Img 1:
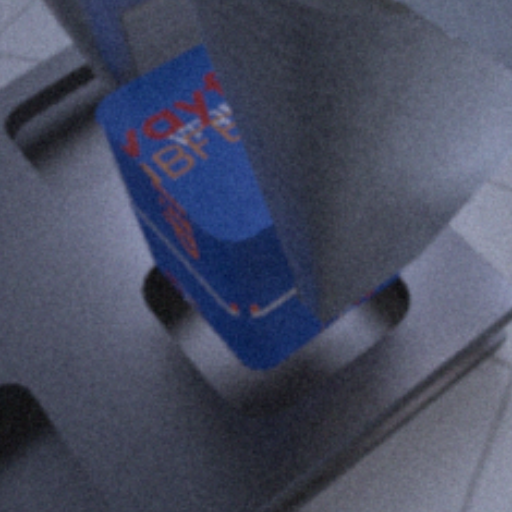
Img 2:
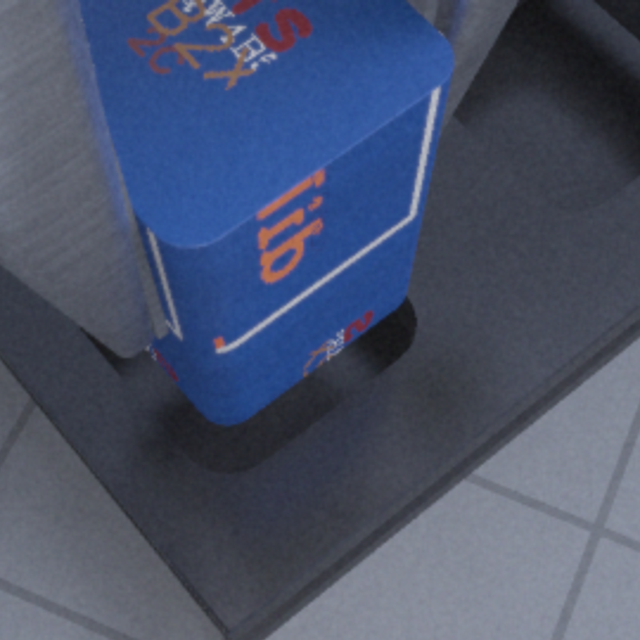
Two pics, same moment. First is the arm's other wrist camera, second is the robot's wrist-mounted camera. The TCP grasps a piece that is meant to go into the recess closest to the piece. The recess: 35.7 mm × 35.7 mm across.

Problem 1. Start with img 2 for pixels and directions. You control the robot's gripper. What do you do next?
It's lined up and straight, so slide it straight in.
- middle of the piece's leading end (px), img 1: (275, 256)
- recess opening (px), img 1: (273, 289)
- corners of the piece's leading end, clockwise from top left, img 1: (143, 251), (291, 155), (412, 267), (256, 381)
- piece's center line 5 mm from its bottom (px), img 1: (272, 237)
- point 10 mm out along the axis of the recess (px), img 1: (269, 256)
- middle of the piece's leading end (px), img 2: (244, 275)
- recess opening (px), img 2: (244, 311)
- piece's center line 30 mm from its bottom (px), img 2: (218, 60)
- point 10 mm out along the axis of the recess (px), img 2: (237, 264)
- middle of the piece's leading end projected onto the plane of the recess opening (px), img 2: (249, 316)
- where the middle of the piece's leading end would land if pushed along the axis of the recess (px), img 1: (278, 286)
